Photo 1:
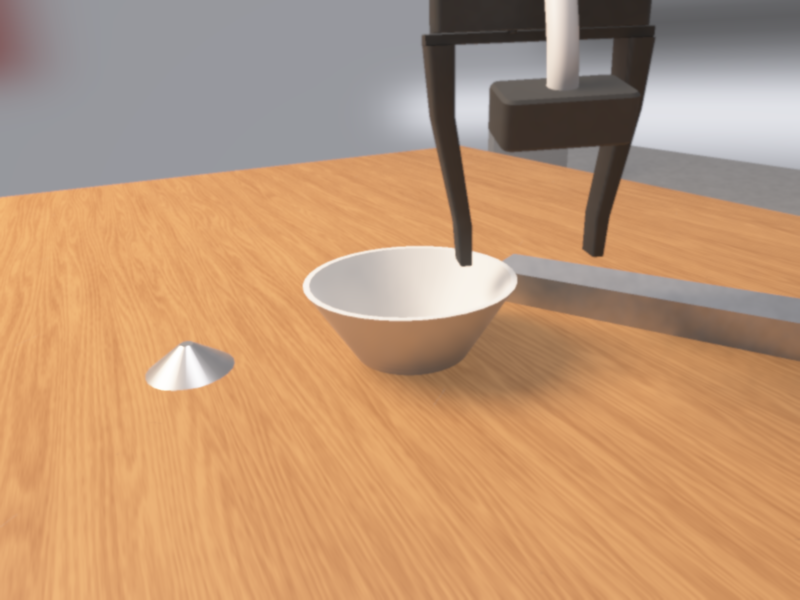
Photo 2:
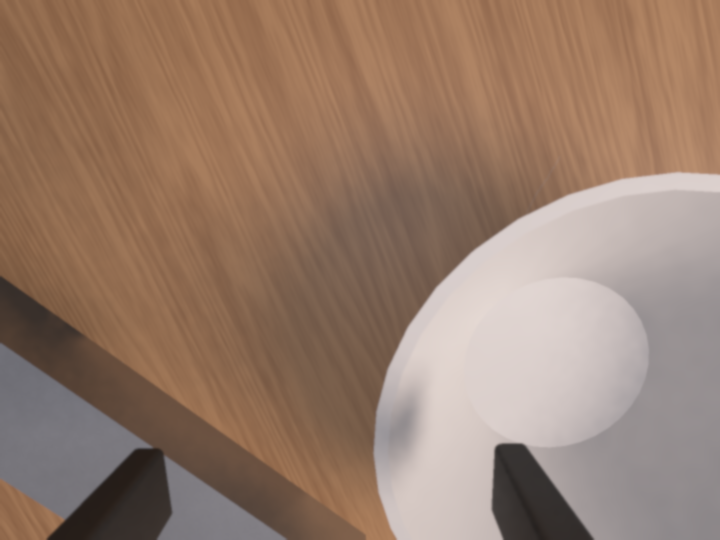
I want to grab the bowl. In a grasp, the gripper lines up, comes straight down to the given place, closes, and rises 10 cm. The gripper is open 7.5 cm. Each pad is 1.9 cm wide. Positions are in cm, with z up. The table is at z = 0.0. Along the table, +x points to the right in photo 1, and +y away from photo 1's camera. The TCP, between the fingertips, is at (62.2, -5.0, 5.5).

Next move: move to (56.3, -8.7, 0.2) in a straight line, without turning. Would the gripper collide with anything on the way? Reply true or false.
true
